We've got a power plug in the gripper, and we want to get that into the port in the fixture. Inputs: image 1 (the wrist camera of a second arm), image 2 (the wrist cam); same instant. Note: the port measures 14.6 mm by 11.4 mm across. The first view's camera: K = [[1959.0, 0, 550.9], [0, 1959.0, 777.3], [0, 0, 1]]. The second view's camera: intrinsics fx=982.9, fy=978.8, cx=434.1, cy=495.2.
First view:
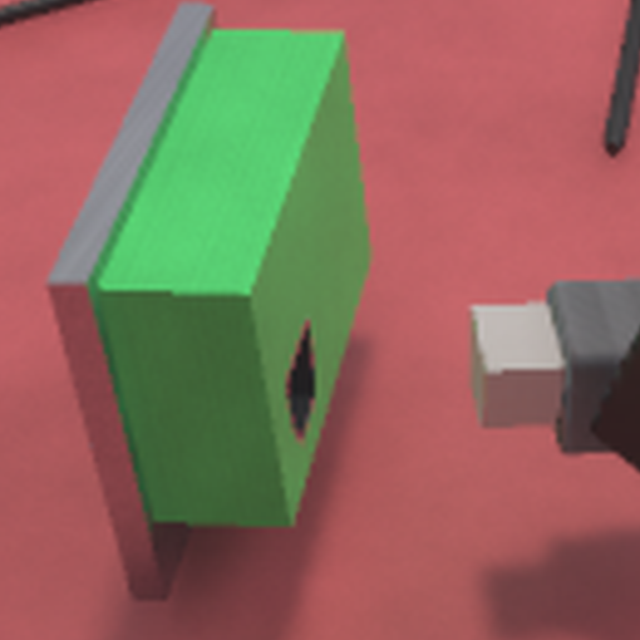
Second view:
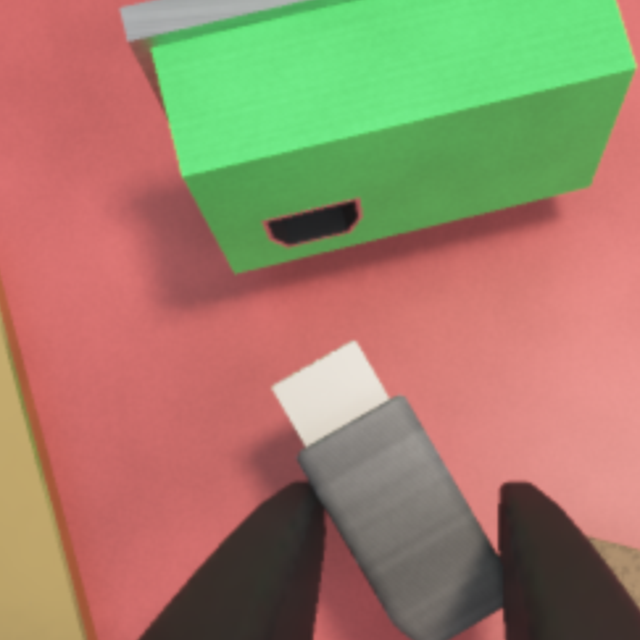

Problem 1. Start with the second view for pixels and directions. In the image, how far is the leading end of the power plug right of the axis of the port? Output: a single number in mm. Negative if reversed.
-6
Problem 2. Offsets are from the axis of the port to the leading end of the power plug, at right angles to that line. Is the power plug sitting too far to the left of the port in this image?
Yes
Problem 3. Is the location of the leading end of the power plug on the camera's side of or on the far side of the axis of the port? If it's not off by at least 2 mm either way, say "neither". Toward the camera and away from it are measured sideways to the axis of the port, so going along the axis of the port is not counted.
camera's side
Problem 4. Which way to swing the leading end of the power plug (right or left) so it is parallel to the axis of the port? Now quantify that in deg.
right, 16°
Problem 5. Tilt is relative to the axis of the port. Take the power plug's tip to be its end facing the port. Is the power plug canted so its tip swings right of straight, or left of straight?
Left
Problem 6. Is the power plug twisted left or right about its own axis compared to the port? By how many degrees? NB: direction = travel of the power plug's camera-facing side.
0°
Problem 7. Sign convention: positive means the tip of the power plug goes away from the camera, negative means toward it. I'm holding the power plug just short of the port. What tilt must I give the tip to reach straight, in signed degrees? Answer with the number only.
6
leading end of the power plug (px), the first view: [476, 372]
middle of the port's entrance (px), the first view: [302, 385]
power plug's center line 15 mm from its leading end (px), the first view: [586, 367]
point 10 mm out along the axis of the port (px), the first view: [372, 388]
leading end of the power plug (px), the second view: [315, 368]
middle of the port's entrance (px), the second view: [315, 225]
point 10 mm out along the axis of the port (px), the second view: [329, 281]
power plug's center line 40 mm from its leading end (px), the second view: [446, 592]
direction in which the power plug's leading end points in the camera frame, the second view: [-0.50, -0.86, 0.00]
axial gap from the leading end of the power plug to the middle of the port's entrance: 26 mm
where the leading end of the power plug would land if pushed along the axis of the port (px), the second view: [276, 213]
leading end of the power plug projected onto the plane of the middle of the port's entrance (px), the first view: [286, 365]
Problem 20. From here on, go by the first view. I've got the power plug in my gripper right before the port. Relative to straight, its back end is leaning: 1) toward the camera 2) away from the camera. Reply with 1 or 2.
2
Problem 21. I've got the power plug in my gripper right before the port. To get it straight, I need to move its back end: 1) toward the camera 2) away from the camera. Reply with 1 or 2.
1
